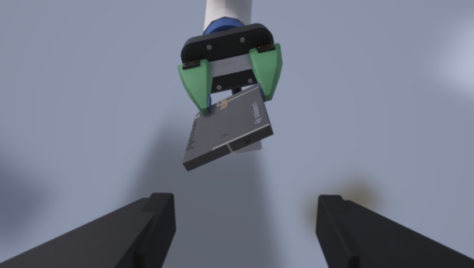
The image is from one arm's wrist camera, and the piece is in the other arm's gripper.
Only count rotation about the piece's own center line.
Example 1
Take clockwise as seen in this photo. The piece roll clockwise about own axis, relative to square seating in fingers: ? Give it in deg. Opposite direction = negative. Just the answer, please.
-14

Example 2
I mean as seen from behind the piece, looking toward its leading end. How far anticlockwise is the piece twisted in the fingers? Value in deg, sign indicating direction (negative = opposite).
-14

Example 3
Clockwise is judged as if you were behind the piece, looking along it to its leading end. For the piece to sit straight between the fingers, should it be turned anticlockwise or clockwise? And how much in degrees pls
14° anticlockwise

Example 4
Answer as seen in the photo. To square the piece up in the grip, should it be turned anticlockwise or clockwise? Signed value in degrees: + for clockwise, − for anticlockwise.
14
